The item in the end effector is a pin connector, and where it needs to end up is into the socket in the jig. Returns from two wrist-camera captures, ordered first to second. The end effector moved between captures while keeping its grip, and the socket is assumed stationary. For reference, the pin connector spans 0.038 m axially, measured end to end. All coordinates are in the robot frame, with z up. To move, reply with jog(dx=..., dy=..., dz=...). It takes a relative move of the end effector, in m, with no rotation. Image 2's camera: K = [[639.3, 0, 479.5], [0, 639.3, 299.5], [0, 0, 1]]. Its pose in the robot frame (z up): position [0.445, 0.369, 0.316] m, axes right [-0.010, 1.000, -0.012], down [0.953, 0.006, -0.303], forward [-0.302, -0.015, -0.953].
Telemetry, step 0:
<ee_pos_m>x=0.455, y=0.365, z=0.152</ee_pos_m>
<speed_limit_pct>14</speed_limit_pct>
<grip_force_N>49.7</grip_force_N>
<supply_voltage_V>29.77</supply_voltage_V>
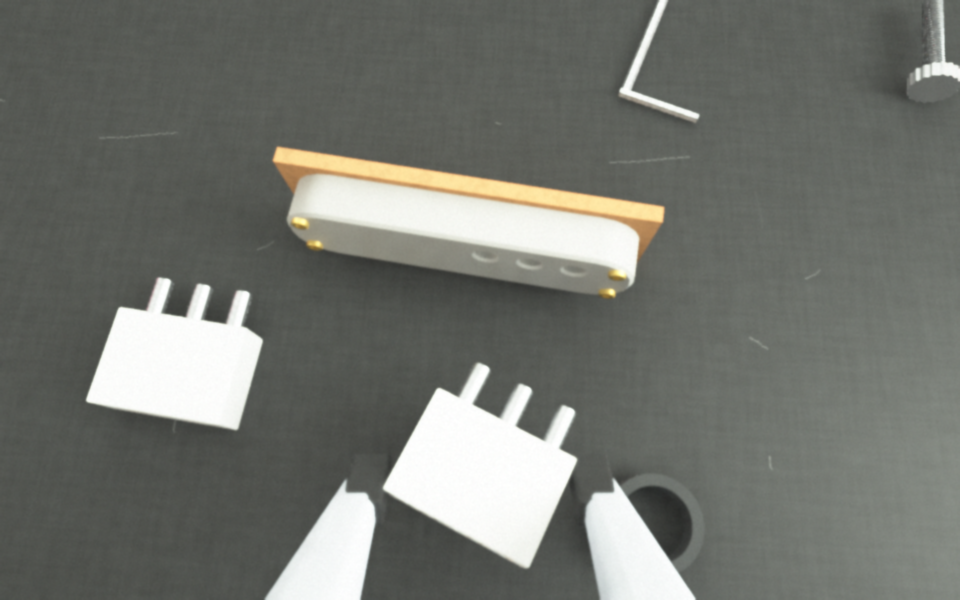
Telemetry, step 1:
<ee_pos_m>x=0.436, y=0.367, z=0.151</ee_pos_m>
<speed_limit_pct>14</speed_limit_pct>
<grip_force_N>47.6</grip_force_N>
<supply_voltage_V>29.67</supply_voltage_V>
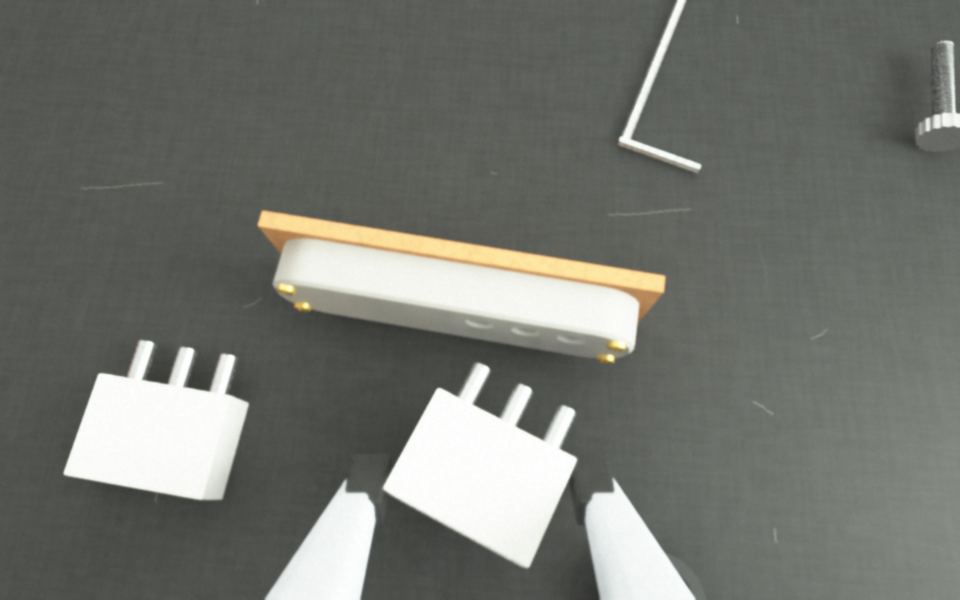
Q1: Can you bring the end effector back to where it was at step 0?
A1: jog(dx=0.019, dy=-0.002, dz=0.001)
